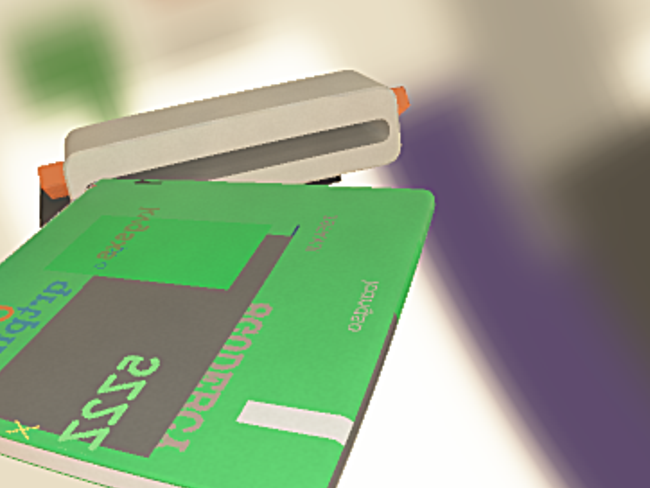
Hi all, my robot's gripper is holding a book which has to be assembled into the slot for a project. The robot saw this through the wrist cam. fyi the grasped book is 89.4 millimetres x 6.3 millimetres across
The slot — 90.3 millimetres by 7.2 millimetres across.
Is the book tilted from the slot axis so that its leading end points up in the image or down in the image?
Up

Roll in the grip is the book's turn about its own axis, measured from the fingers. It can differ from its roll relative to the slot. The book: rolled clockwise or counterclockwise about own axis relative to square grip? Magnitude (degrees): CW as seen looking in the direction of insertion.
Counterclockwise, 18°

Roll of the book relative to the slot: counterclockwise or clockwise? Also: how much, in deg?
Clockwise, 1°

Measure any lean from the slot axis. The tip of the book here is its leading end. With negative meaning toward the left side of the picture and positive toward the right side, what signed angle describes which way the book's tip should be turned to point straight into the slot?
-33°
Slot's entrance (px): (242, 160)
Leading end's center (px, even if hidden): (251, 193)
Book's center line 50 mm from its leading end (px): (157, 310)
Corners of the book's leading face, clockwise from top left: (101, 179), (428, 190), (428, 211), (105, 196)
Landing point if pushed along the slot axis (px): (227, 158)
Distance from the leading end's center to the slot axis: 4.5 mm
